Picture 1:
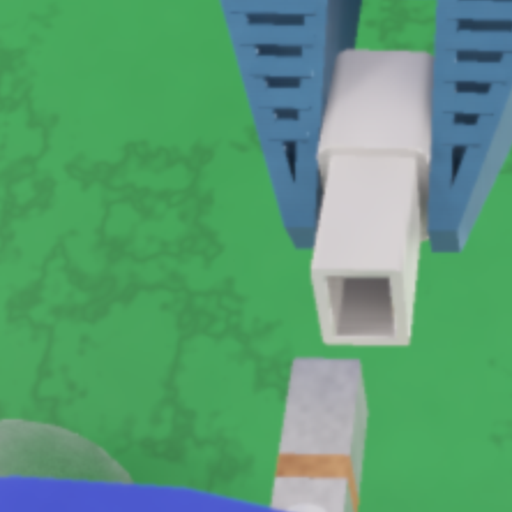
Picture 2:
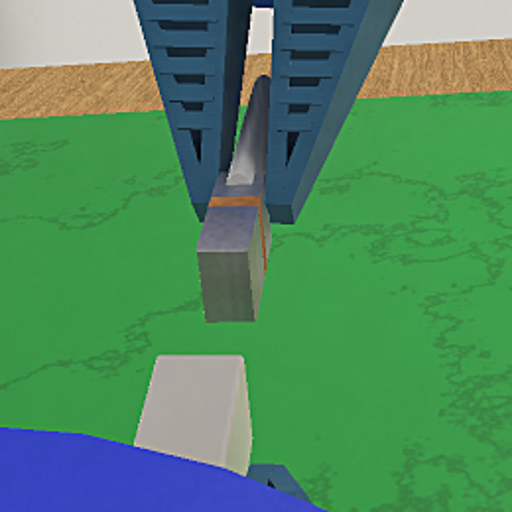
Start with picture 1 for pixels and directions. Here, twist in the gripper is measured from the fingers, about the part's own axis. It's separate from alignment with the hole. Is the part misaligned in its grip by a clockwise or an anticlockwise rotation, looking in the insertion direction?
Clockwise

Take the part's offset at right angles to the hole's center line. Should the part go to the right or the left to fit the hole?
It should go to the right.

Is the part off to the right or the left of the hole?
It's off to the left.

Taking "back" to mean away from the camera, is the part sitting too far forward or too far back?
too far forward

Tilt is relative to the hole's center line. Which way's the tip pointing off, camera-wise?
Toward the camera.
